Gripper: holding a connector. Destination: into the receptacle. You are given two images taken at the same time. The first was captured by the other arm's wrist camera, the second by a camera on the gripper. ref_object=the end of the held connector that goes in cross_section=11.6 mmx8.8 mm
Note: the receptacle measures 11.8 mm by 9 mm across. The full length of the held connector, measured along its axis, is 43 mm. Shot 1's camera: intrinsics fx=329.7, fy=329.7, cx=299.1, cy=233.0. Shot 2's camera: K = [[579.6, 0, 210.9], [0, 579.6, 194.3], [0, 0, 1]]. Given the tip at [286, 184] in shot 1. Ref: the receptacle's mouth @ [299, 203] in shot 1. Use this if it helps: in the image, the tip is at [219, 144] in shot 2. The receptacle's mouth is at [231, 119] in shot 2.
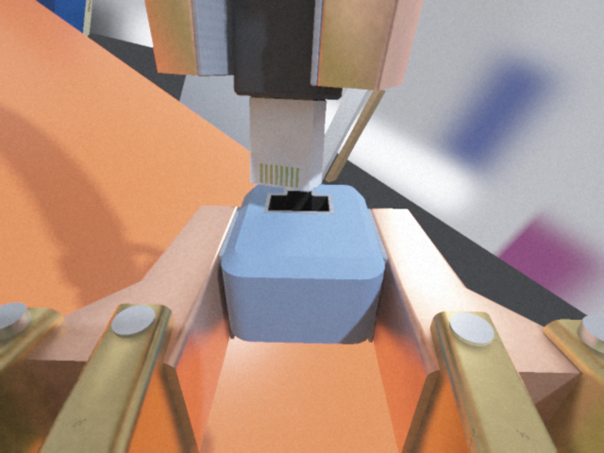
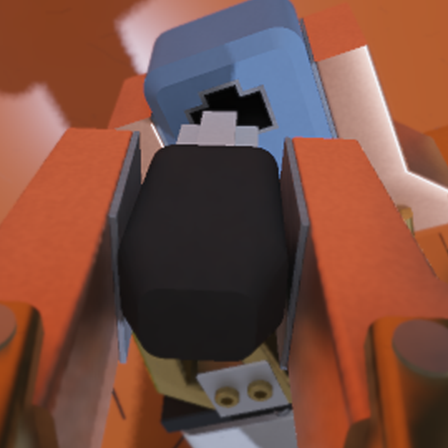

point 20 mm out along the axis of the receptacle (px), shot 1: [300, 95]
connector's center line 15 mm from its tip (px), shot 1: [288, 97]
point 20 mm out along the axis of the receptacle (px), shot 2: [232, 196]
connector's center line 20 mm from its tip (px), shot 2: [212, 205]
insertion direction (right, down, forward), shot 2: [0.02, -0.61, 0.79]
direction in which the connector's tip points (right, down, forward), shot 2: [0.06, -0.46, 0.89]
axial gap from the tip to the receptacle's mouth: 5 mm
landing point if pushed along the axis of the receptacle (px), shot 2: [219, 129]
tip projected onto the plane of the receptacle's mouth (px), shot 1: [286, 205]

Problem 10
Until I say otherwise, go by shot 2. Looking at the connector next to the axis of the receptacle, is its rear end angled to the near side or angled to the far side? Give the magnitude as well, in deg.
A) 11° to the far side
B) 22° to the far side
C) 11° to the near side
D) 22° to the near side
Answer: C

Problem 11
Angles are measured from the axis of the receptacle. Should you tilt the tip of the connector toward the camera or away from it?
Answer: toward

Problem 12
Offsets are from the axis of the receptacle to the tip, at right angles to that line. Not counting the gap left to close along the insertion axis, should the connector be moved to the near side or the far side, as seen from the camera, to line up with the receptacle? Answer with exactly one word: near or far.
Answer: near

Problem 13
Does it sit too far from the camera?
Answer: Yes.

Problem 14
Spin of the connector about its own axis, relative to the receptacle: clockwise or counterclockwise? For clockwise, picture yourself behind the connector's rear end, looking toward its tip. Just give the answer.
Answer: clockwise

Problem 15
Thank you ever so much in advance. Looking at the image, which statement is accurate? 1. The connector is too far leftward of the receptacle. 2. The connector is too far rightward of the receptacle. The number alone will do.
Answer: 1

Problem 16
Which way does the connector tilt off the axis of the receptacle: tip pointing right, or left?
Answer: right

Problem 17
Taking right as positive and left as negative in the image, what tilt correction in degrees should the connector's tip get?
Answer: -2°

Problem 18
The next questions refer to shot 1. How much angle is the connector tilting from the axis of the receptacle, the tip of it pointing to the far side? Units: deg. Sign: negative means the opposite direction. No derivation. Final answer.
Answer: -11

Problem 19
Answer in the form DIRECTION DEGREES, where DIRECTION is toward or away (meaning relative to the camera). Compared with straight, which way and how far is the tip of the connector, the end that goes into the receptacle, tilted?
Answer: toward 11
